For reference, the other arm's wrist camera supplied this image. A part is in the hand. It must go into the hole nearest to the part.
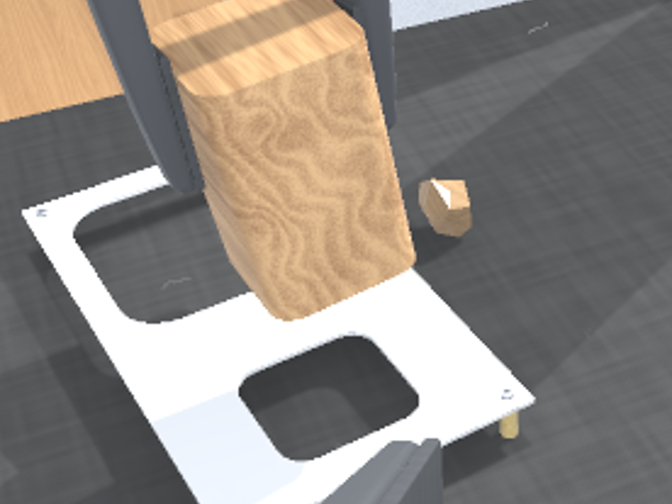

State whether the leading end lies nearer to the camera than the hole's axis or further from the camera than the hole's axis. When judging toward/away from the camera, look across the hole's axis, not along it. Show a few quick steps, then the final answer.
Leading end at (321,256), hole at (328,392)
Gap along the axis ≈ 42.7 mm
Pushed straight in, it lands at (346,380)
Its miss has a component of 9.3 px further from the camera
Scale that way ≈ 2.44 px/mm
Offset = 9.3 / 2.44 = 3.8 mm
Answer: Further

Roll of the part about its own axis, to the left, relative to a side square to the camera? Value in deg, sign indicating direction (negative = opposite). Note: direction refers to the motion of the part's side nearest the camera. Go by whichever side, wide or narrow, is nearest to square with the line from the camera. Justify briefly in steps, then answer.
Across its leading end, its midline runs from (249,287) to (389,226)
Square to the camera, that would run from (244,276) to (396,236)
So it's rolled about 15° to the right
Answer: -15

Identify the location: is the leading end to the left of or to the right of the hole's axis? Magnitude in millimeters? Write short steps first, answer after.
Leading end at (321,256), hole at (328,392)
Gap along the axis ≈ 42.7 mm
Pushed straight in, it lands at (346,380)
Its miss has a component of 20.2 px to the right
Scale that way ≈ 3.66 px/mm
Offset = 20.2 / 3.66 = 5.5 mm
Answer: Right, 5.5 mm

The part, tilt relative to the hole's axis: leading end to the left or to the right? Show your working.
Leading end at (321,256)
50 mm back along its center line: (265,75)
If it were straight, that would be at (284,73)
The difference has a component of 18.1 px to the left
At about 4.6 px/mm, that's 18.1 / 4.6 = 3.9 mm
Its rear end leans asin(3.9 / 50) = 4° that way, so its leading end points to the right
Answer: Right
